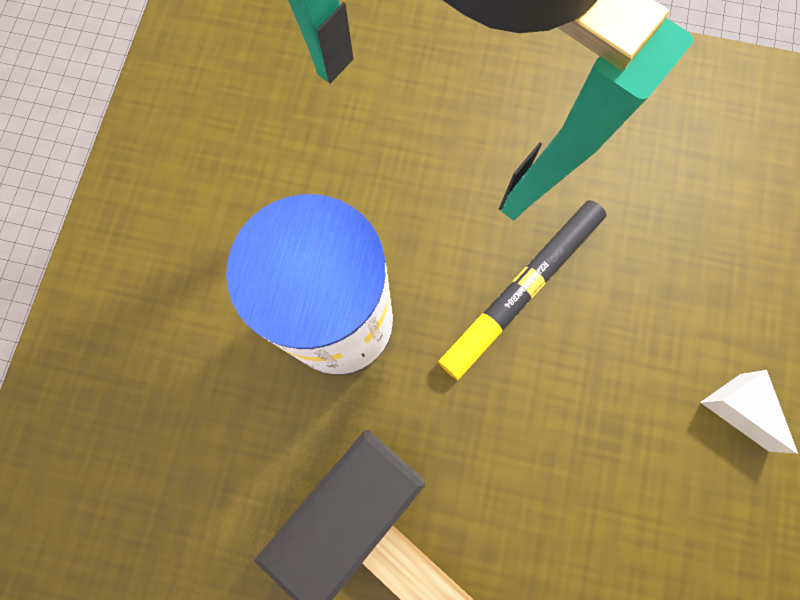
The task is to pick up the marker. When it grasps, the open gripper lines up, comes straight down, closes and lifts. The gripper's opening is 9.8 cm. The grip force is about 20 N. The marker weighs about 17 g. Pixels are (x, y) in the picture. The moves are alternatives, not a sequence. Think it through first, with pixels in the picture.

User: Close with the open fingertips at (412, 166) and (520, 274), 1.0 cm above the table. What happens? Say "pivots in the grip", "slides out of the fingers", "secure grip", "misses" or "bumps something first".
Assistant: Way in: a finger hits the marker at (539, 271).
Answer: bumps something first

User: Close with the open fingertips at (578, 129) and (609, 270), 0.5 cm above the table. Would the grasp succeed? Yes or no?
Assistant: Way in: clear.
The fingers overlap it by 1.1 cm from their tips.
They only catch its edge, so the first finger pushes it aside.
Answer: No

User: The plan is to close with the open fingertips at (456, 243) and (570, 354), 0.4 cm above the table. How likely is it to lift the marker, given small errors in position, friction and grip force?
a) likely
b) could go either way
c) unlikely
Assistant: Way in: clear.
The fingers overlap it by 1.2 cm from their tips.
Width at the pads: 1.6 cm
Once gripped, the pads press on it head-on.
Weight: about 17 g
Center of mass: (523, 288), 0.9 cm horizontally from the middle of where it's gripped
The pads can hold that.
Answer: a

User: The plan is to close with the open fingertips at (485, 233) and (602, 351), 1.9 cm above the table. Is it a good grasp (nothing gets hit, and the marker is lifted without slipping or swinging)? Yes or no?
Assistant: Way in: clear.
Between the pads: nothing. They close 0.3 cm short of it.
Answer: No

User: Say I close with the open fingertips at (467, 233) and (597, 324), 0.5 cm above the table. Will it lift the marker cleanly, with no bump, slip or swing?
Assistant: Way in: clear.
The fingers overlap it by 1.1 cm from their tips.
Width at the pads: 1.7 cm
Once gripped, the pads press on it head-on.
Weight: about 17 g
Center of mass: (523, 288), 0.9 cm horizontally from the middle of where it's gripped
The pads can hold that.
Answer: Yes

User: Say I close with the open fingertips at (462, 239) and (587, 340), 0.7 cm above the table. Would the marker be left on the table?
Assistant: Way in: clear.
The fingers overlap it by 0.9 cm from their tips.
Width at the pads: 1.6 cm
Once gripped, the pads press on it head-on.
Weight: about 17 g
Center of mass: (523, 288), 0.0 cm horizontally from the middle of where it's gripped
The pads can hold that.
Answer: No.

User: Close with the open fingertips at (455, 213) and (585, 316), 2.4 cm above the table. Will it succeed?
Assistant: Way in: clear.
Between the pads: nothing. They close 0.8 cm short of it.
Answer: No.

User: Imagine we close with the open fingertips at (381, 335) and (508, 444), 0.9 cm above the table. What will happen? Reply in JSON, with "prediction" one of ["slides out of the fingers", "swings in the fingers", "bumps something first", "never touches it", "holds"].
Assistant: Way in: a finger hits the can at (356, 306).
Answer: {"prediction": "bumps something first"}
